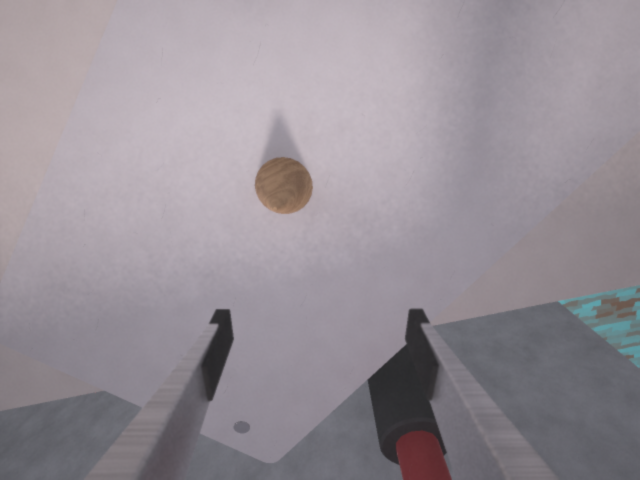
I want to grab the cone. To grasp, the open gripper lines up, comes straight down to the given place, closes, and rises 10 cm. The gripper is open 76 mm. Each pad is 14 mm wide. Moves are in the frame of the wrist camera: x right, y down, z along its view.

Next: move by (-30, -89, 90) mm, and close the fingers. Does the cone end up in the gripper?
No.

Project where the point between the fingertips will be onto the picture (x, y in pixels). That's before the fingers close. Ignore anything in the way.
(278, 167)

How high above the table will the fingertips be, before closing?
42 mm

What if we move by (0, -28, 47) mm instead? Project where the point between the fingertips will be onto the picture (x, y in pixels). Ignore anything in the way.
(319, 255)

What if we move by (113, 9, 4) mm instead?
(571, 343)

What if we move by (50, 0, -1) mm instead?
(434, 324)

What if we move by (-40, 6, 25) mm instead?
(243, 322)

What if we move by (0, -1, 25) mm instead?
(319, 310)

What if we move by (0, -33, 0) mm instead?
(319, 249)

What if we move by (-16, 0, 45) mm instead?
(291, 303)

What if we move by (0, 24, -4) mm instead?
(319, 383)
